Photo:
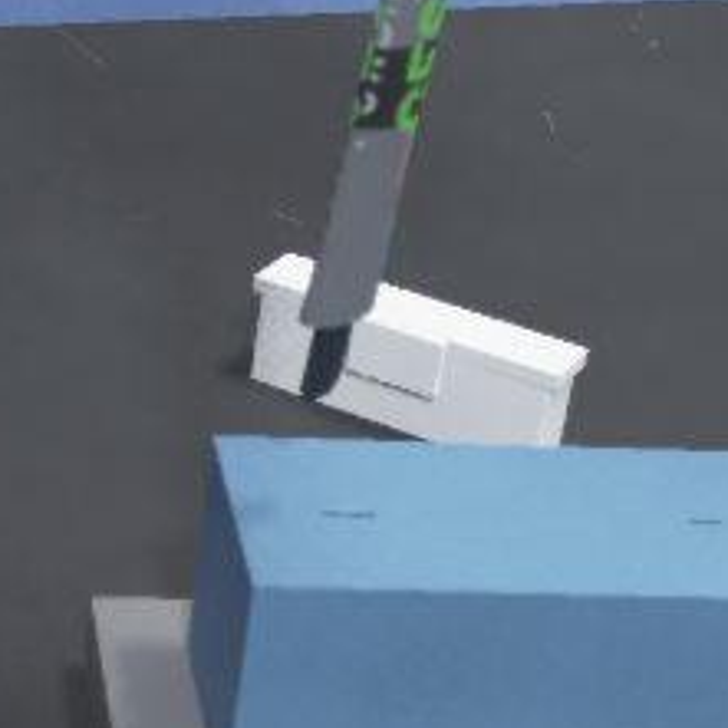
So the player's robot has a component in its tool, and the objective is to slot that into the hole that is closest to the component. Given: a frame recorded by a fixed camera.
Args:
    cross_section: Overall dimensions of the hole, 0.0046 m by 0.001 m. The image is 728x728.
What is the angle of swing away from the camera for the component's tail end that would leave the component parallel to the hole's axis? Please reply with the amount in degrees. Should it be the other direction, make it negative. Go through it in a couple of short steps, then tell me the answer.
If it were straight, the component would be seen about 63° from end-on
It's seen about 55° from end-on
Its tail end leans 63 - 55 = 8° toward the camera, so its leading end points away from the camera
Final answer: 8
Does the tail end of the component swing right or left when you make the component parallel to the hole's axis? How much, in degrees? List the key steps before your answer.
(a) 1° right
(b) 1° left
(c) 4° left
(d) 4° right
Leading end at [316, 397]
30 mm back along its center line: [392, 85]
If it were straight, that would be at [366, 60]
The difference has a component of 30.0 px right
At about 12.9 px/mm, that's 30.0 / 12.9 = 2.3 mm
Its tail end leans asin(2.3 / 30) = 4° that way, so its leading end points left
Final answer: c
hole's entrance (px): [347, 512]
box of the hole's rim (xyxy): [321, 508, 374, 515]
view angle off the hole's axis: 60°
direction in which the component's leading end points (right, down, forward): [-0.14, 0.78, 0.60]
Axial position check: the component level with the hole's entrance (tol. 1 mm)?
no
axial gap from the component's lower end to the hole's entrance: 11.3 mm
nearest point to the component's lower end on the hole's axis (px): [366, 398]
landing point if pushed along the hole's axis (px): [299, 510]
